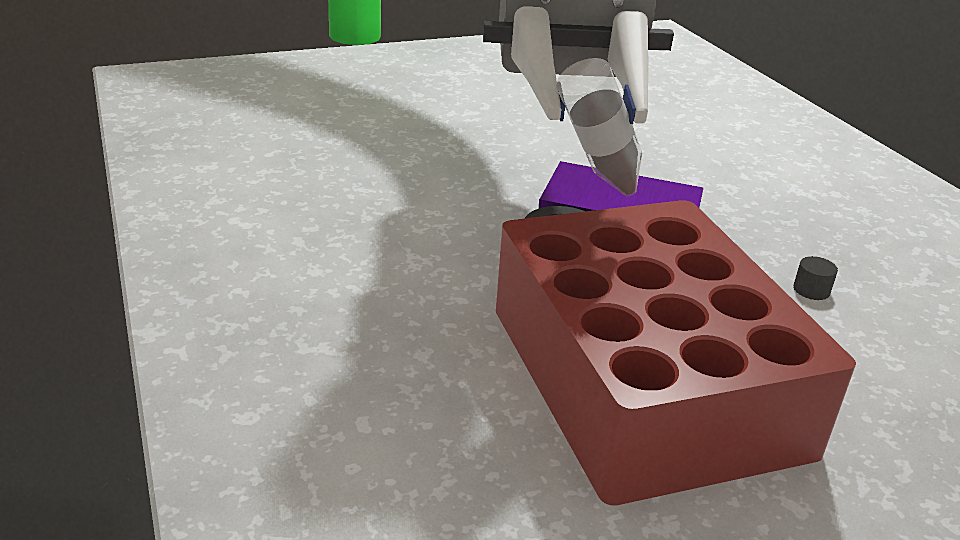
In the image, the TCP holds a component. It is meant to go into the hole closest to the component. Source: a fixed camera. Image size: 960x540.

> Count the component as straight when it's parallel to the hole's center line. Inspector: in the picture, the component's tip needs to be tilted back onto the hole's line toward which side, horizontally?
Left
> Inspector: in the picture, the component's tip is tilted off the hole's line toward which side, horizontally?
Right
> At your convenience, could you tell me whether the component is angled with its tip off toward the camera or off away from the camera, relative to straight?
Away
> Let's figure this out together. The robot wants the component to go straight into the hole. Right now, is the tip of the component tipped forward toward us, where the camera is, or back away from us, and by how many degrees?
Back away from us, 18 degrees.
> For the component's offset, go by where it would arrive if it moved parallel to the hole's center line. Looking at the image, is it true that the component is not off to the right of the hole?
No
